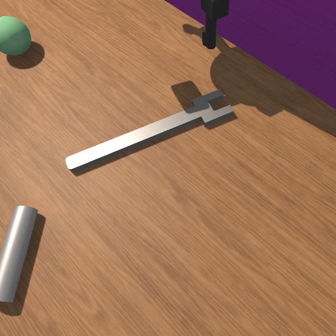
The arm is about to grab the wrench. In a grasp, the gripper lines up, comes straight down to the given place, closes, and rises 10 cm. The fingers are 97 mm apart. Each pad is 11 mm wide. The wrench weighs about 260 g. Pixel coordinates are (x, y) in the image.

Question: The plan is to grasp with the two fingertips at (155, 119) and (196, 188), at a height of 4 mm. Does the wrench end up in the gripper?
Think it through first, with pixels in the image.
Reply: Way in: clear.
The fingers overlap it by 5 mm from their tips.
Width at the pads: 15 mm
Once gripped, the pads press on it head-on.
Weight: about 260 g
Center of mass: (158, 129), 3 mm horizontally from the middle of where it's gripped
The pads can hold that.
Answer: Yes.
